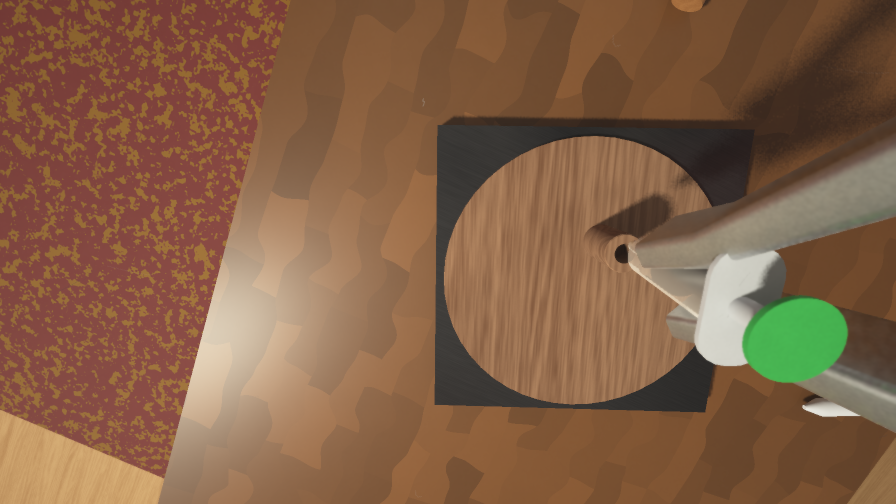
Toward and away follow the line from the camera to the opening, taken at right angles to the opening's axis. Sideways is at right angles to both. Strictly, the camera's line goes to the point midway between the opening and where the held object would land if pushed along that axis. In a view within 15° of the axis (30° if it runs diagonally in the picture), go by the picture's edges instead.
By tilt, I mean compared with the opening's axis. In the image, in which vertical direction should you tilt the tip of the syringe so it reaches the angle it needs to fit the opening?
Down
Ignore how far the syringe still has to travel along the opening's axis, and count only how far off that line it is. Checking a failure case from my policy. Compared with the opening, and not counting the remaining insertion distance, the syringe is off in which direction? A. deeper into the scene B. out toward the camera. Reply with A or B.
B
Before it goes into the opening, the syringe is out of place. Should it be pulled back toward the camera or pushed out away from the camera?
Pushed out
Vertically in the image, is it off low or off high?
High
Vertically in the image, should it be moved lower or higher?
Lower
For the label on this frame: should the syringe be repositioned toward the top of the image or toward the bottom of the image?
Bottom
